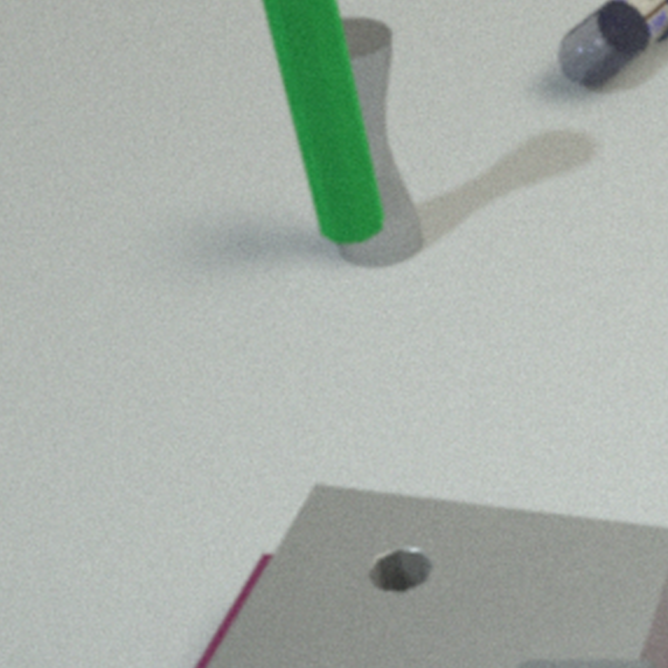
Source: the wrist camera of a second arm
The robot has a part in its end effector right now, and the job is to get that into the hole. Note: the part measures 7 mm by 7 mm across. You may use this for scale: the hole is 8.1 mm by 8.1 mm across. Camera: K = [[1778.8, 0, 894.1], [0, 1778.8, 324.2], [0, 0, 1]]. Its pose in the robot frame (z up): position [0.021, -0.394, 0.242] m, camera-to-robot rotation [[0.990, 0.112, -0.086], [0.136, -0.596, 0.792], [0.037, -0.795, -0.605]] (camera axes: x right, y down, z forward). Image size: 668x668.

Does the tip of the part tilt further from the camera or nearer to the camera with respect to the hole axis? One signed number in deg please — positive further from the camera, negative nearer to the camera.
+3

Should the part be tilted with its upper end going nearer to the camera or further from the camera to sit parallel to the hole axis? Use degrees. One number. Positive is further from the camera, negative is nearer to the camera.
+3

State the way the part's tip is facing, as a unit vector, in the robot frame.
[0.01, 0.07, -1.00]
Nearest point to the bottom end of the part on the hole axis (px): [333, 205]

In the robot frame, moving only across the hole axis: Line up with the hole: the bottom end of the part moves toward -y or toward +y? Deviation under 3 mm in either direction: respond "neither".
+y
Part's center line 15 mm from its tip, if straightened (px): [333, 115]
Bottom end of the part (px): [352, 225]

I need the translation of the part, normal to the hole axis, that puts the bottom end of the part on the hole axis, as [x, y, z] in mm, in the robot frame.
[-3.8, 3.6, 0.0]

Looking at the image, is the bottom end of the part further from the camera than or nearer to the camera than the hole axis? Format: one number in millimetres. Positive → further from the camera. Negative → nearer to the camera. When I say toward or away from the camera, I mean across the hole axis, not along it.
-5.0

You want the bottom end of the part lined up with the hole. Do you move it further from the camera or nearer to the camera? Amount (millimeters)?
5.0 mm further
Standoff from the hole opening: 61.2 mm

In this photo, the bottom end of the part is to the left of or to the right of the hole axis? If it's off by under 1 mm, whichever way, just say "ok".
Right

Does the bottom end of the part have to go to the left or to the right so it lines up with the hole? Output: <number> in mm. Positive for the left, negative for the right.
+1.7

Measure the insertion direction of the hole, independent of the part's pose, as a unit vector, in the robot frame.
[0.00, 0.00, -1.00]
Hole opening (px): [400, 569]

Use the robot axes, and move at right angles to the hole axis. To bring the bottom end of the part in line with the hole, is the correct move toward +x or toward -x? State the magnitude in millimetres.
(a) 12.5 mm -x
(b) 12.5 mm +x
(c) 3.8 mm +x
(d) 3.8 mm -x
d
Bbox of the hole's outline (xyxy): [369, 548, 431, 591]

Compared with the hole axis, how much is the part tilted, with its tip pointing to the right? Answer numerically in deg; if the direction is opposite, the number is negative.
+2

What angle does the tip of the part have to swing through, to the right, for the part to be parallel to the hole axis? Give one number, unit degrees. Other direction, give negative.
-2
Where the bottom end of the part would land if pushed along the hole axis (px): [417, 591]
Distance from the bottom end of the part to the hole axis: 5.3 mm
